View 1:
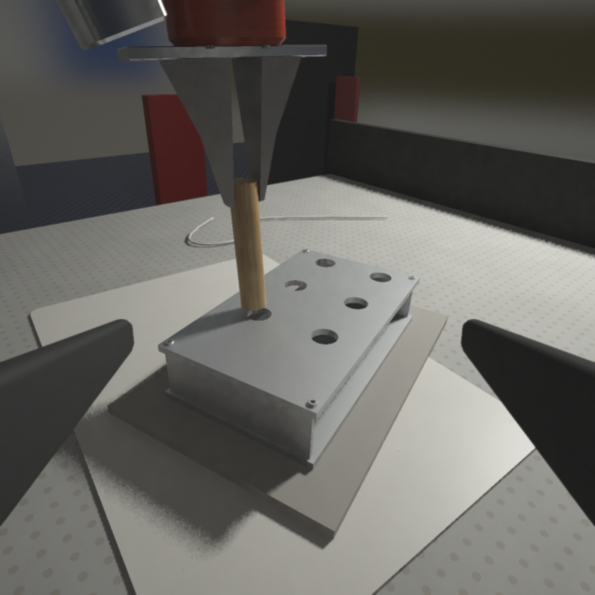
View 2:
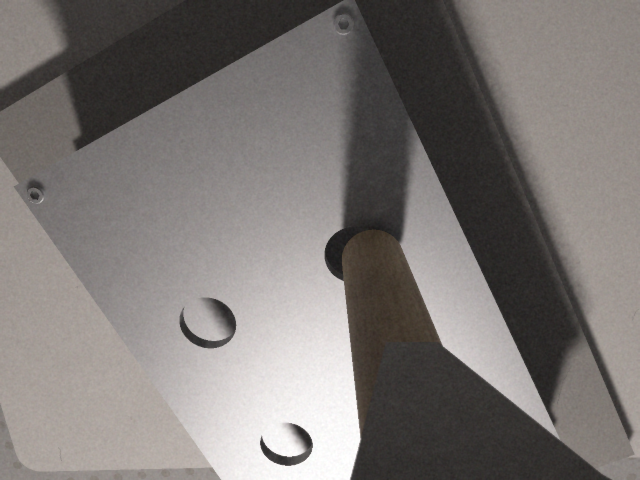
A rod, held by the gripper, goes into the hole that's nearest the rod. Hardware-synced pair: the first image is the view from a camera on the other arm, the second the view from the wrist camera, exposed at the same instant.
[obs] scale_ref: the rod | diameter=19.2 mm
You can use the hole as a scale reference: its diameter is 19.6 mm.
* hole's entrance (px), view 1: (258, 313)
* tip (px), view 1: (253, 304)
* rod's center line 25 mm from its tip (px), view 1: (250, 274)
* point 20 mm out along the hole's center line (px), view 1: (258, 290)
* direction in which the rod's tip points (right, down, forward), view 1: [0.03, 0.88, 0.47]
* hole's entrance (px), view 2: (354, 255)
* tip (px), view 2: (372, 259)
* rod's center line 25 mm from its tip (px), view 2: (380, 290)
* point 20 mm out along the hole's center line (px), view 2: (355, 281)
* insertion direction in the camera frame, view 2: [0.05, -0.35, 0.94]
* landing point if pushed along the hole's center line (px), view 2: (372, 252)
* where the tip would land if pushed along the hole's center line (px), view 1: (253, 311)
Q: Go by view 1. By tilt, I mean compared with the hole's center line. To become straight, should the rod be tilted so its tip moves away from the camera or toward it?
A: It should be tilted so its tip moves away from the camera.
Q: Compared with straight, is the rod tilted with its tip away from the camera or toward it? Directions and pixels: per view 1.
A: It's tilted with its tip toward the camera.
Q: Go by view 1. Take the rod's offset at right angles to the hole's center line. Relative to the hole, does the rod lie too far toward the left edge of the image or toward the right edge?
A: It lies too far toward the left edge.
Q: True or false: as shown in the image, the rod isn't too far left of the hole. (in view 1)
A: False
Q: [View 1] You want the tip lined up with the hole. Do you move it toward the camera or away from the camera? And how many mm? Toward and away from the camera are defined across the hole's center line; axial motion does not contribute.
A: 4.4 mm toward
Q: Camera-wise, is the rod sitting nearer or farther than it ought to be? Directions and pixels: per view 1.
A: farther
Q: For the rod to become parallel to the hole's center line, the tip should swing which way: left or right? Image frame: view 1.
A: left
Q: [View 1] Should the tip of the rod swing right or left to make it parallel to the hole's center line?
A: left
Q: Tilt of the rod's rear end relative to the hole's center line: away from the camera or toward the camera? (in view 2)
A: toward
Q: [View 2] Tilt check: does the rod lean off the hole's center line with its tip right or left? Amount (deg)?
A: 3° left
